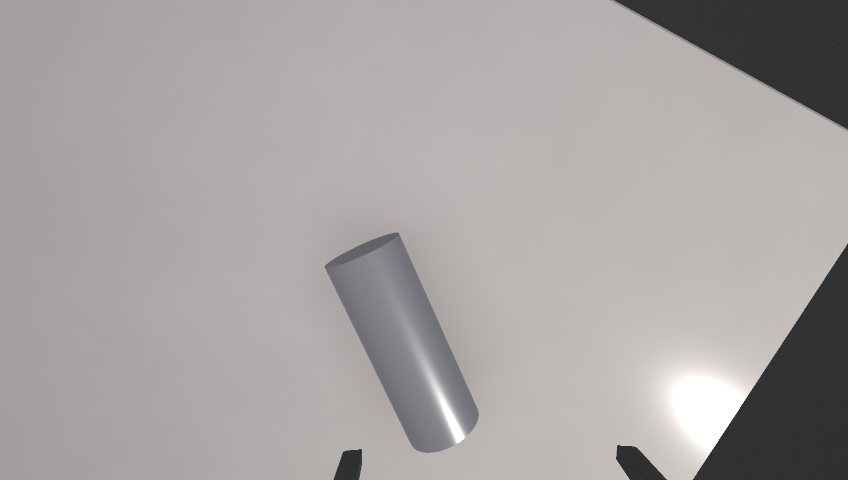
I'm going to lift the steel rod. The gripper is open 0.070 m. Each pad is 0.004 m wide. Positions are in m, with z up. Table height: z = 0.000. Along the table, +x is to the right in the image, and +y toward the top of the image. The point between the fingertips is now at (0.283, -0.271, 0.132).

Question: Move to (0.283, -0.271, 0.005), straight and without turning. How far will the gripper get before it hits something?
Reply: About 0.092 m

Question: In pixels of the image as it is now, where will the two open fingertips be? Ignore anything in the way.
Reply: (389, 304) and (514, 303)

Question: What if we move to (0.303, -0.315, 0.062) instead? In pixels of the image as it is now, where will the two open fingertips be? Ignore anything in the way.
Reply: (425, 439) and (580, 437)

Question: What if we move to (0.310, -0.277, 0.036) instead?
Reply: (440, 336) and (581, 335)

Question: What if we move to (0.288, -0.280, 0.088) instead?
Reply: (388, 401) and (574, 399)

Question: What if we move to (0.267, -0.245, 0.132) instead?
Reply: (296, 368) and (562, 364)
